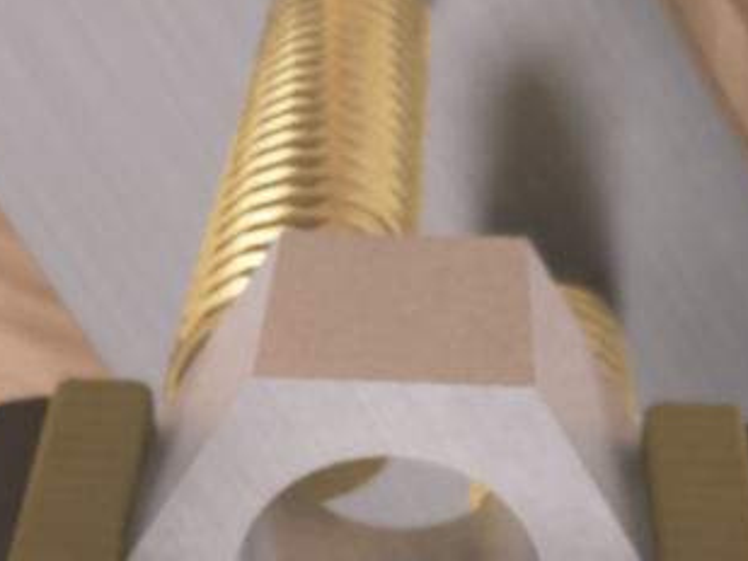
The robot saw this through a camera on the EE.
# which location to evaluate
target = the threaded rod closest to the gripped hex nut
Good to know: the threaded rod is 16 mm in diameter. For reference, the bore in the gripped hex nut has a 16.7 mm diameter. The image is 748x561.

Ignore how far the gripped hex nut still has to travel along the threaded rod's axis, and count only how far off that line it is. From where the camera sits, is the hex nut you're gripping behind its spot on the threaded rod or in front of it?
In front
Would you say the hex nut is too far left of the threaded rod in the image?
No
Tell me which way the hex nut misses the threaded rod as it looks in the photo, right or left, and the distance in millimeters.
Right, 7.1 millimeters
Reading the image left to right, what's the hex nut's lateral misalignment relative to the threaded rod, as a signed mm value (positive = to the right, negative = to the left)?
+7.1 mm
